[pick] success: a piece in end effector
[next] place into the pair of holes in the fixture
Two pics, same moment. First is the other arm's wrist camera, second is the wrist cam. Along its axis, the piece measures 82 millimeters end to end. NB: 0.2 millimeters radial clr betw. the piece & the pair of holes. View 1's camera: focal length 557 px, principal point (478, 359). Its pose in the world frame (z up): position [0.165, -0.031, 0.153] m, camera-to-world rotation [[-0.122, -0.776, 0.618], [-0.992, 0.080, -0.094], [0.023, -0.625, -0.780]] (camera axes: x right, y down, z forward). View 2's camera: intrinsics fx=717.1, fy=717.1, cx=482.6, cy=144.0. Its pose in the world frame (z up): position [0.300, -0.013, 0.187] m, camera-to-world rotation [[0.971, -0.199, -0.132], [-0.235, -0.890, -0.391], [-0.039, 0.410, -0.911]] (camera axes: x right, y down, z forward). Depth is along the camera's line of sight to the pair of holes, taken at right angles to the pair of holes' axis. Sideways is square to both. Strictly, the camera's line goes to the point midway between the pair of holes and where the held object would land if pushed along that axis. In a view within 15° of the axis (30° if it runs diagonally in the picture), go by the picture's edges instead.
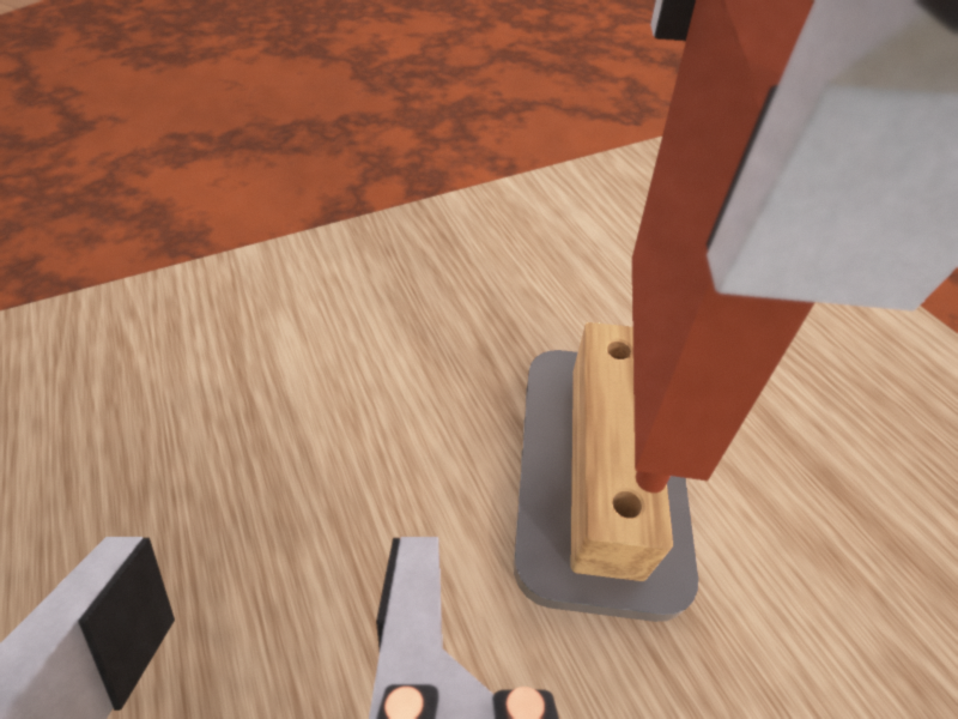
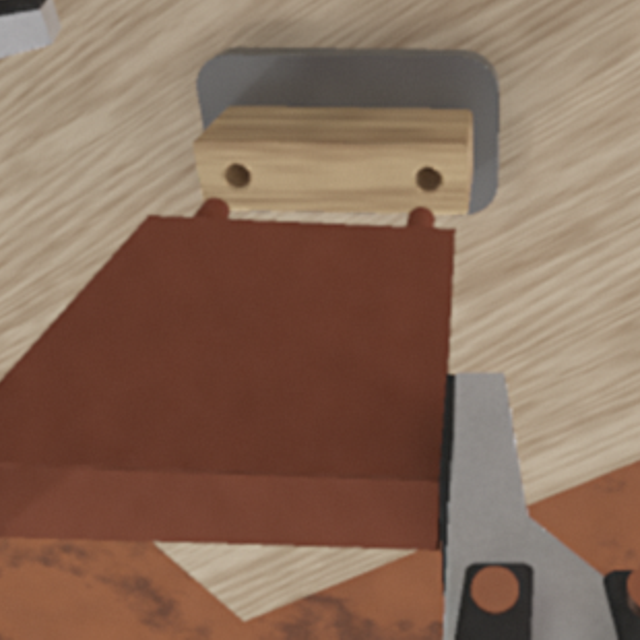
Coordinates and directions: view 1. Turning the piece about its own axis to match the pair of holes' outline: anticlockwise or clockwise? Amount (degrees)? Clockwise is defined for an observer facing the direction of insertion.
Anticlockwise, 3 degrees
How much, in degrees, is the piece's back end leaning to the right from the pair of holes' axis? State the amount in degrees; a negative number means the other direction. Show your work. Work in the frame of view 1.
Tip at (647, 395)
50 mm back along its center line: (709, 221)
If it were straight, that would be at (721, 230)
The difference has a component of 14.6 px to the left
At about 5.94 px/mm, that's 14.6 / 5.94 = 2.5 mm
Its back end leans asin(2.5 / 50) = 3° that way, so its tip points to the right
=> -3
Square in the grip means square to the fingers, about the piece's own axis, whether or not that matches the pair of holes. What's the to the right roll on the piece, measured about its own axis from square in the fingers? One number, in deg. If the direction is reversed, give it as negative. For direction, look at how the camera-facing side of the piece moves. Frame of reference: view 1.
-3
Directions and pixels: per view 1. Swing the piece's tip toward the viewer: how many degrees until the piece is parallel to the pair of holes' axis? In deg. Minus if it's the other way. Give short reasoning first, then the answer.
If it were straight, the piece would be seen about 39° from end-on
It's seen about 41° from end-on
Its back end leans 41 - 39 = 2° away from the viewer, so its tip points toward the viewer
=> -2
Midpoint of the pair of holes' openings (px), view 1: (623, 418)
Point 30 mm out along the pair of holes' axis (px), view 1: (653, 344)
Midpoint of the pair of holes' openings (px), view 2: (331, 178)
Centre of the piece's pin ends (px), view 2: (319, 213)
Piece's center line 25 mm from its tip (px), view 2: (294, 271)
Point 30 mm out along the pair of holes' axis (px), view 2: (298, 243)
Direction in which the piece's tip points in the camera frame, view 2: [-0.01, -0.38, 0.92]
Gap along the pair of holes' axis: 11.8 mm
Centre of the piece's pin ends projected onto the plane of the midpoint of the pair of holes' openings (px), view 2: (331, 189)
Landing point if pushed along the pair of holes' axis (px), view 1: (635, 421)
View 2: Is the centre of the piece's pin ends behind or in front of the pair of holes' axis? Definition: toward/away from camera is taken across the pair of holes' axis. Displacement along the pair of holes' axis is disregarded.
Behind
